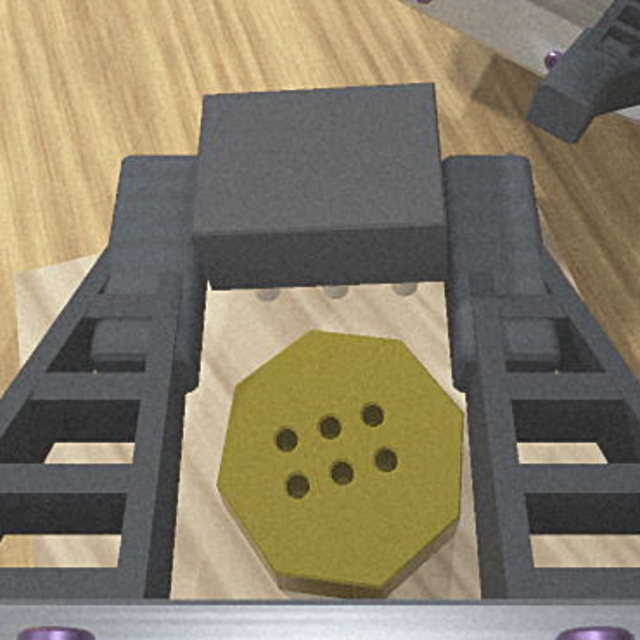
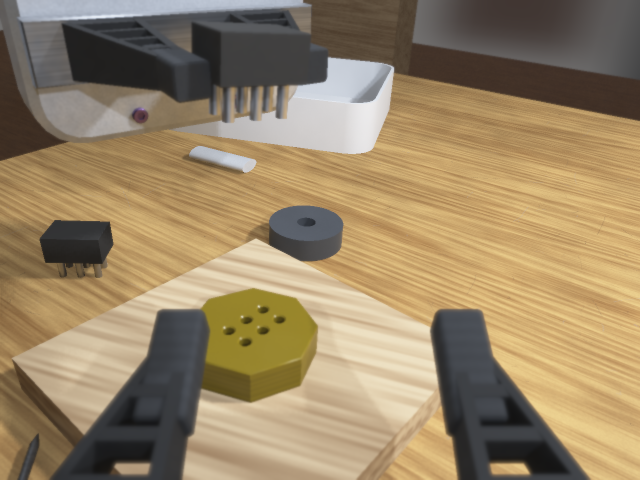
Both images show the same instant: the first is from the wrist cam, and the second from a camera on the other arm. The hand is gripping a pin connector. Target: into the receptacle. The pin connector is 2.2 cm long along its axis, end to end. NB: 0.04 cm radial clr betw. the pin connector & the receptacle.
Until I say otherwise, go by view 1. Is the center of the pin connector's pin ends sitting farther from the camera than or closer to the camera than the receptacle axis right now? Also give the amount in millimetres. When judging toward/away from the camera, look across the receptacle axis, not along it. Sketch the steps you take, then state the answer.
View 1: lower end at [335, 255], receptacle at [336, 449]
View 2: lower end at [248, 115], receptacle at [254, 324]
Let g be the gap along the axis, d the offset away from view 1's camera, and s the offset to the right in view 1
s ≈ 0.8 mm
In view 1 it looks 21.3 mm out along the axis: 0.3 g + 0.95 d - 0.01 s = 21.3
In view 2 it looks 56.1 mm out along the axis: 0.77 g - 0.55 d - 0.32 s = 56.1
Solving: g = 72.8 mm, d = -0.6 mm
=> closer, 0.6 mm
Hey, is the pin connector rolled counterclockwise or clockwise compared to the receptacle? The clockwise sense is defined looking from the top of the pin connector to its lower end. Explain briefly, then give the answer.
Across its lower end, its midline runs from [259, 258] to [411, 251]
Matched to the receptacle, that would run from [261, 276] to [408, 233]
So it's rolled about 15° clockwise
=> clockwise
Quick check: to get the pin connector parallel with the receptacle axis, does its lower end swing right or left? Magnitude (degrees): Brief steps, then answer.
Lower end at [335, 255]
20 mm back along its center line: [319, 166]
If it were straight, that would be at [332, 163]
The difference has a component of 13.2 px left
At about 9.63 px/mm, that's 13.2 / 9.63 = 1.4 mm
Its top leans asin(1.4 / 20) = 4° that way, so its lower end points right
=> left, 4 degrees
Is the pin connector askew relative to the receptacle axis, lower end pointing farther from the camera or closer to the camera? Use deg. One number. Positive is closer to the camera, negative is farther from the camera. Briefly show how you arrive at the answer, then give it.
Lower end at [335, 255]
20 mm back along its center line: [319, 166]
If it were straight, that would be at [332, 163]
The difference has a component of 2.4 px closer to the camera
At about 8.2 px/mm, that's 2.4 / 8.2 = 0.3 mm
Its top leans asin(0.3 / 20) = 1° that way, so its lower end points farther from the camera
=> -1
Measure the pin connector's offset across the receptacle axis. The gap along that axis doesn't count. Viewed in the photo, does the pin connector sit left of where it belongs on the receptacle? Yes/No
No
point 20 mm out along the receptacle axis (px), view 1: [334, 409]
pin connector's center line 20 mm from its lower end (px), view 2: [251, 37]
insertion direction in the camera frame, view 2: [-0.05, 0.86, 0.50]
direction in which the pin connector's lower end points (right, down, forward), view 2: [-0.10, 0.88, 0.46]
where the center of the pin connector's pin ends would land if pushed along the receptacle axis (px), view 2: [251, 324]
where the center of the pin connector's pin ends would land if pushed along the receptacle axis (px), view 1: [341, 451]
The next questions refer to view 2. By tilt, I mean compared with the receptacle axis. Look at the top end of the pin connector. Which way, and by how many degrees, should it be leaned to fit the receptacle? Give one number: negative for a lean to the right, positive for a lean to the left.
+3°
